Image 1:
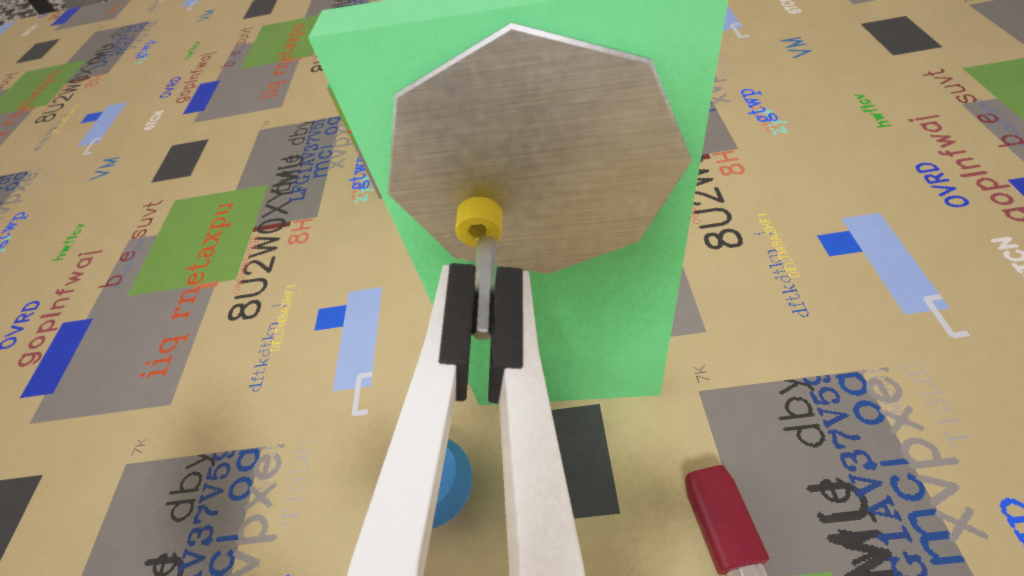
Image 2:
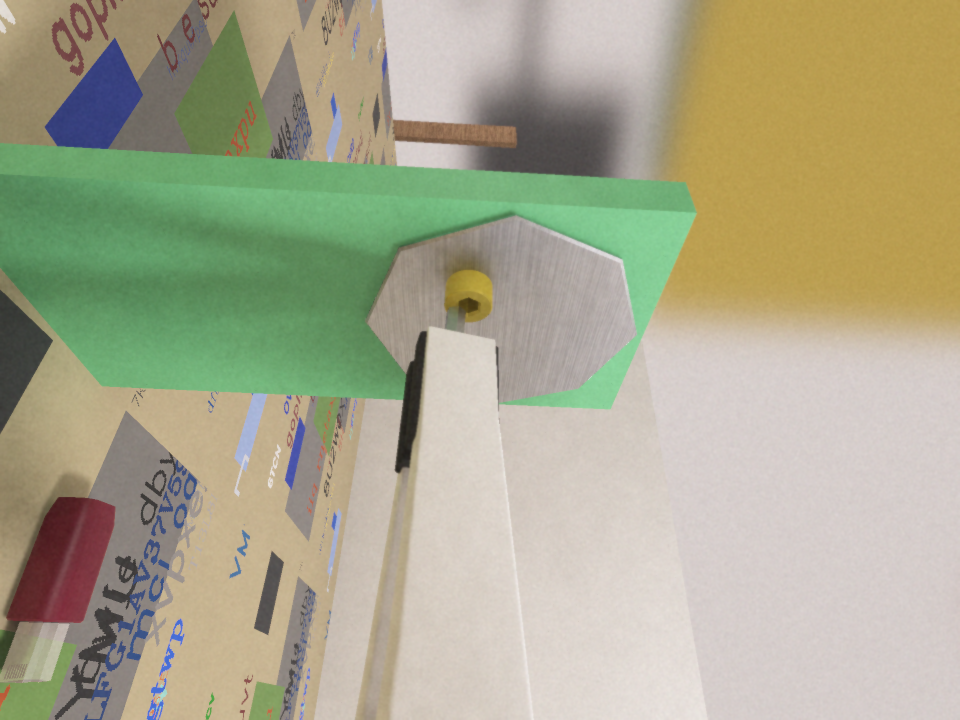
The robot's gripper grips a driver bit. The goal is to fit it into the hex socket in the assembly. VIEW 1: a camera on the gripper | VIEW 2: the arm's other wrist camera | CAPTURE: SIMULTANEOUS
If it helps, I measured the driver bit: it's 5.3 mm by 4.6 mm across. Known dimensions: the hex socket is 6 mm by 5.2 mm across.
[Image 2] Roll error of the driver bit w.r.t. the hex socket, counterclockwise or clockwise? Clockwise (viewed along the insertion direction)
clockwise
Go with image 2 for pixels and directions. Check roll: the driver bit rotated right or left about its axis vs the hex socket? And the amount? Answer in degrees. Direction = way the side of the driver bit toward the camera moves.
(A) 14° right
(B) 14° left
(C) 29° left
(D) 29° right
A
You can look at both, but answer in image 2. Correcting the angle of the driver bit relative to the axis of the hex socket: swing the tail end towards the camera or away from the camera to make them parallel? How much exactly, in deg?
0°
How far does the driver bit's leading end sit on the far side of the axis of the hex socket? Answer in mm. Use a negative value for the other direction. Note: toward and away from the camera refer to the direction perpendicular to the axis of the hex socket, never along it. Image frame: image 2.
1.7
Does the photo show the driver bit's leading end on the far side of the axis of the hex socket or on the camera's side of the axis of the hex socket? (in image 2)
far side
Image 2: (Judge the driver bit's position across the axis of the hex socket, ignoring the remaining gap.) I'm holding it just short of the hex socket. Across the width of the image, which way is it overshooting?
To the left.
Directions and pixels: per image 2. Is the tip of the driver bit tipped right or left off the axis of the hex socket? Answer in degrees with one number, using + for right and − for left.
2
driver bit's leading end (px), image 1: [486, 240]
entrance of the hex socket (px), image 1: [478, 232]
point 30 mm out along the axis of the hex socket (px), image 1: [471, 325]
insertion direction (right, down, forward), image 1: [0.01, -0.79, 0.61]
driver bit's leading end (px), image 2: [456, 311]
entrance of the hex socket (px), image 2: [468, 307]
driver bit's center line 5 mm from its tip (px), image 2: [454, 325]
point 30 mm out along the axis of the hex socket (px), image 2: [463, 403]
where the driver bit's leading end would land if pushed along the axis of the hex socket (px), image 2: [456, 311]
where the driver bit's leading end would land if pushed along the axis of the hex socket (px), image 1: [486, 239]
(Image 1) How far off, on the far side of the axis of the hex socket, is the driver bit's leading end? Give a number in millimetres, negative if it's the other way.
2.6
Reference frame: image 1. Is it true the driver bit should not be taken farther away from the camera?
Yes
